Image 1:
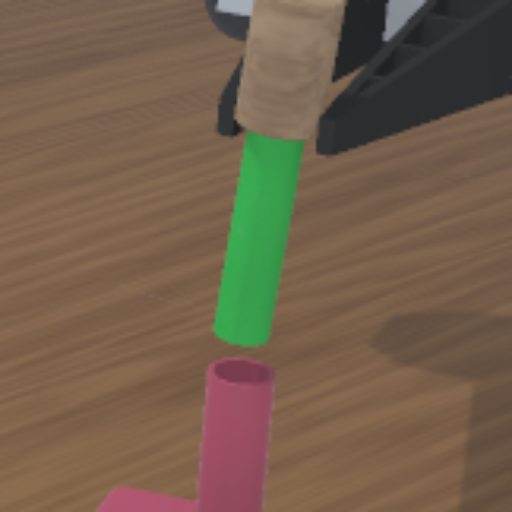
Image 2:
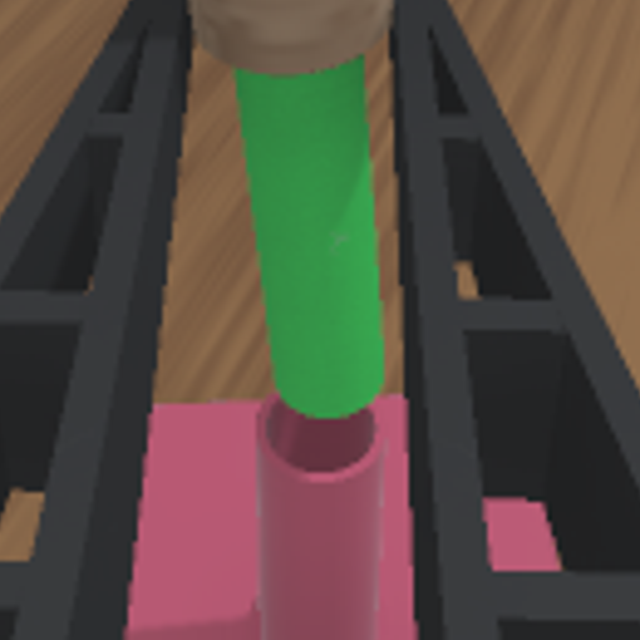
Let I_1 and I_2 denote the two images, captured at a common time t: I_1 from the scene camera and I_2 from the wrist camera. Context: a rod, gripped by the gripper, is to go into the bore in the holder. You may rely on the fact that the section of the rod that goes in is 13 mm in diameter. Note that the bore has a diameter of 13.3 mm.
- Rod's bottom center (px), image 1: [241, 333]
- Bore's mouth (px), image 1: [241, 372]
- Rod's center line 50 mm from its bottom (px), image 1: [277, 130]
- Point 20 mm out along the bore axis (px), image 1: [248, 292]
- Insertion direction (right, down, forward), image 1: [-0.07, 0.92, 0.38]
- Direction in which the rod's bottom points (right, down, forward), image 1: [-0.14, 0.91, 0.39]
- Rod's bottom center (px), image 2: [329, 373]
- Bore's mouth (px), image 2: [320, 426]
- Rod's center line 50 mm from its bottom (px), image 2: [294, 26]
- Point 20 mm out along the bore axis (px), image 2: [321, 308]
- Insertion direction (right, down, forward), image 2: [0.01, 0.84, 0.54]
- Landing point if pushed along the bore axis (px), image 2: [328, 427]
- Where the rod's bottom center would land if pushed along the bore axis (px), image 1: [237, 371]
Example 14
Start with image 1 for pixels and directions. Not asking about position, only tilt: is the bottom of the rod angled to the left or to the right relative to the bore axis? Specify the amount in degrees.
Left, 4°
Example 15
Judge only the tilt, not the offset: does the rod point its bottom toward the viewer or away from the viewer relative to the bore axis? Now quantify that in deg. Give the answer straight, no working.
Away, 1°
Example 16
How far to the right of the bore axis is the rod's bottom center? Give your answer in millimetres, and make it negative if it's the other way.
-0.9
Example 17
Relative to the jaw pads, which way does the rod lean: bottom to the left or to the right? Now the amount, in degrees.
Left, 4°
